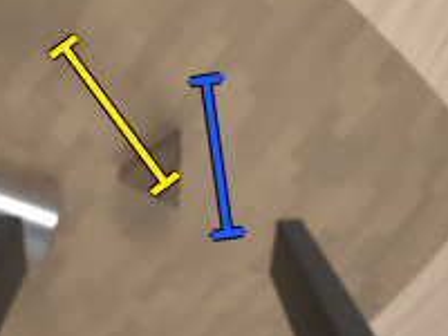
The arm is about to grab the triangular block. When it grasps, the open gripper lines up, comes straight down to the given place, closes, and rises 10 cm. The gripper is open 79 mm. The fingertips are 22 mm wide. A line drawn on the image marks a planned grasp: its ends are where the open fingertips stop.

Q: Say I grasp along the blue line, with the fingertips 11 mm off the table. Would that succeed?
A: No
